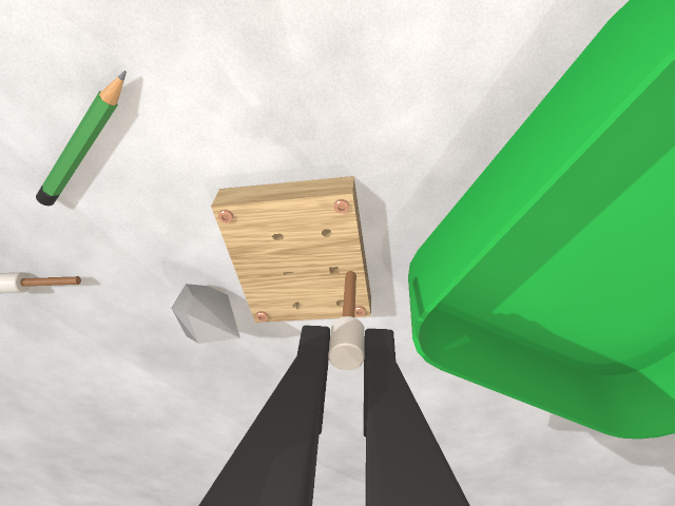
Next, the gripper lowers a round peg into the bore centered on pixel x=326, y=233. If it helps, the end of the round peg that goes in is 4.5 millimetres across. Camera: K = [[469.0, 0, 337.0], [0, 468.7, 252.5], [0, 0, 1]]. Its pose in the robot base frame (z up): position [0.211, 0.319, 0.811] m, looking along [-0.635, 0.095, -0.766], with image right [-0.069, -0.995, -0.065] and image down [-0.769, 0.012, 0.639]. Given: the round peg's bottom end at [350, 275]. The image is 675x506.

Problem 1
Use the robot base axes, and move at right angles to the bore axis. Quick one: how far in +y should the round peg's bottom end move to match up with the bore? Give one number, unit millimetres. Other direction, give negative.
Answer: 12.5
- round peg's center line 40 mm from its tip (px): [347, 342]
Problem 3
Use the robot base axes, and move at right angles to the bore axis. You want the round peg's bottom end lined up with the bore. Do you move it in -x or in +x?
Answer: -x
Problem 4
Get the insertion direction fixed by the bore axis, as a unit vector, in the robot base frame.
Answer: [0.00, 0.00, -1.00]
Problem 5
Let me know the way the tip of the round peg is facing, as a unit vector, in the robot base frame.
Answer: [-0.16, 0.02, -0.99]
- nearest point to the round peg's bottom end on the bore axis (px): [320, 279]
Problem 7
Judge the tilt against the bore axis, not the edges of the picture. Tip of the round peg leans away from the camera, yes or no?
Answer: Yes
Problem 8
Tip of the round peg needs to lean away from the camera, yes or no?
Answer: No
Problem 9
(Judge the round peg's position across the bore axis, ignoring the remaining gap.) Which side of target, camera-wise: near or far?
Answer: Near.
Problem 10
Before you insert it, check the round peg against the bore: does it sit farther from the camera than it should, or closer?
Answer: Closer
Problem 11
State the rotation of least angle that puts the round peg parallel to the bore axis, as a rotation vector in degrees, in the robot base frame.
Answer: [-1, -9, 0]
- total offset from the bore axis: 12.7 mm
